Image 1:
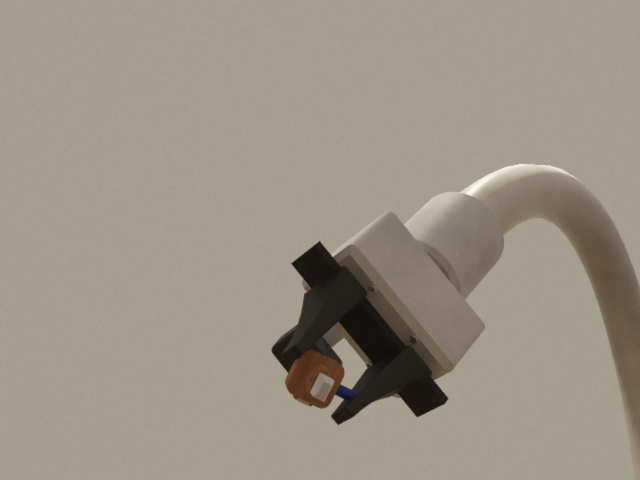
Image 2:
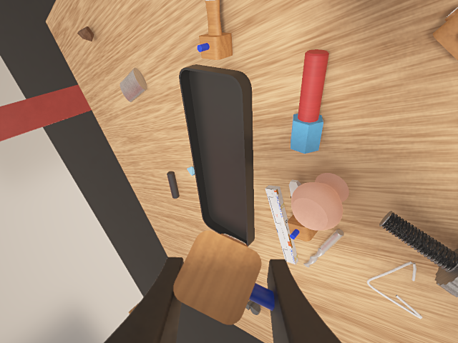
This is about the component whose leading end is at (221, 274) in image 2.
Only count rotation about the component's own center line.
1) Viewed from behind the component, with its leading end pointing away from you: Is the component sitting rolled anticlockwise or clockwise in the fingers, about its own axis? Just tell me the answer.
Clockwise
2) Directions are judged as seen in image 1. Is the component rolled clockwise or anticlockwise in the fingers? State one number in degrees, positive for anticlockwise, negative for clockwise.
23.4
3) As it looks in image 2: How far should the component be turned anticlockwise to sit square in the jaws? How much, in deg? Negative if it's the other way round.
23.4
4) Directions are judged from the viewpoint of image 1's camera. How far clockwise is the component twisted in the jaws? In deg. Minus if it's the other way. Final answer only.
-23.4
